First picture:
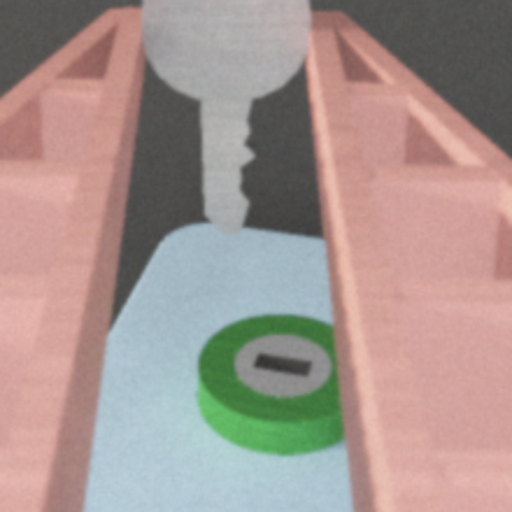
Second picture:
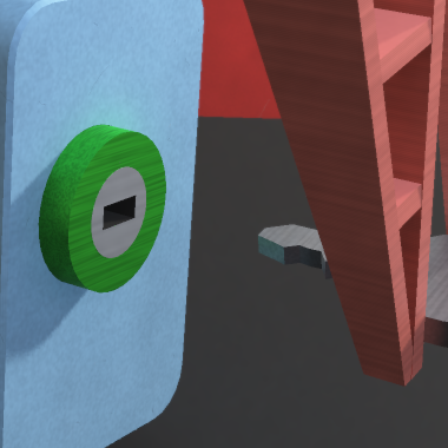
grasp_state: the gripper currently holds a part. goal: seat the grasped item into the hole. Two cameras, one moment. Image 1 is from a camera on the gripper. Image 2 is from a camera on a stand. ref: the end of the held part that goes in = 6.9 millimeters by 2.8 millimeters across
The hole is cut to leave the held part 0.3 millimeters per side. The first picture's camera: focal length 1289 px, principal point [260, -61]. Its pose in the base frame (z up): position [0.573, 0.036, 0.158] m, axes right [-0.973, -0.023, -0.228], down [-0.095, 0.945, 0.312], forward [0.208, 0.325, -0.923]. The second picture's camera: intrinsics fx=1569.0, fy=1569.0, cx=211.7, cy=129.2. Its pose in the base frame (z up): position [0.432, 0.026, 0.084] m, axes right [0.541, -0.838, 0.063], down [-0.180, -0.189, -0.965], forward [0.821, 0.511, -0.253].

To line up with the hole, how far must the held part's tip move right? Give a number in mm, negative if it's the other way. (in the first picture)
7

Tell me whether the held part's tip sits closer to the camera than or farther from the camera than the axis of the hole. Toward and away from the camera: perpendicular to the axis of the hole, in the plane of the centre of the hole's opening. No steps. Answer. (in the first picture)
farther

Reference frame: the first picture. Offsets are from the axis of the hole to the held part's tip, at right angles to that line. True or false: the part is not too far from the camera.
False

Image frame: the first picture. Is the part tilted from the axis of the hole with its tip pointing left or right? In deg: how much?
right, 2°

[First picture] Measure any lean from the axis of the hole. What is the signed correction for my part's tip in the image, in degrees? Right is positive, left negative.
-2°

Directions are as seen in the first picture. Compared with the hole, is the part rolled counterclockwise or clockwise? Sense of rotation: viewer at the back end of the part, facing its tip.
counterclockwise

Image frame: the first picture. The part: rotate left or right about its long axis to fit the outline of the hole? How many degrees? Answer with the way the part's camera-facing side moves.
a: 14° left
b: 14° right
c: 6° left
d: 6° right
a

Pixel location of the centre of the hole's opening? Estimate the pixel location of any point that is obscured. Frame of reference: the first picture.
[282, 364]

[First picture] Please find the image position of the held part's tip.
[232, 228]

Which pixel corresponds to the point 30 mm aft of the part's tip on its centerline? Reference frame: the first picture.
[226, 15]

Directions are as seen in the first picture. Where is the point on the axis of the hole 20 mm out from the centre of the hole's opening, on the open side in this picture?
[287, 233]

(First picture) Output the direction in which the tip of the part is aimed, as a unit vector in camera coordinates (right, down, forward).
[0.02, 0.95, 0.32]

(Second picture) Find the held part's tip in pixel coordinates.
[262, 240]

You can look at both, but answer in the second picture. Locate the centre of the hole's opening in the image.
[119, 212]

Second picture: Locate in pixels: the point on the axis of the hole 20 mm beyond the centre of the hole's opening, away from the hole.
[242, 245]

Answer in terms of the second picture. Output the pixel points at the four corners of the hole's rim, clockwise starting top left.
[103, 206], [135, 194], [134, 218], [102, 230]

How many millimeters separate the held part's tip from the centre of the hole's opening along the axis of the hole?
19 mm

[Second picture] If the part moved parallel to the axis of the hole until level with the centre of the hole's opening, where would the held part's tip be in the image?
[150, 210]

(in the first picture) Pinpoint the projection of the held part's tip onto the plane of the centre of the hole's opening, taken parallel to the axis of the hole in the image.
[229, 348]

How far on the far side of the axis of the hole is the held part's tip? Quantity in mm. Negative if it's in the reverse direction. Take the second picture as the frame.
8

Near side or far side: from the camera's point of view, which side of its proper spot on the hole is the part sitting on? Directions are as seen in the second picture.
Far side
